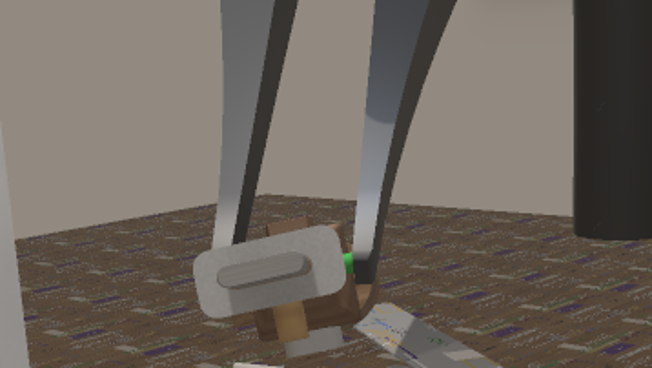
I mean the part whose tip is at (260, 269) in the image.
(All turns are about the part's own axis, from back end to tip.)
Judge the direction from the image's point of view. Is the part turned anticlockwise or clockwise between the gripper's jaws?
anticlockwise
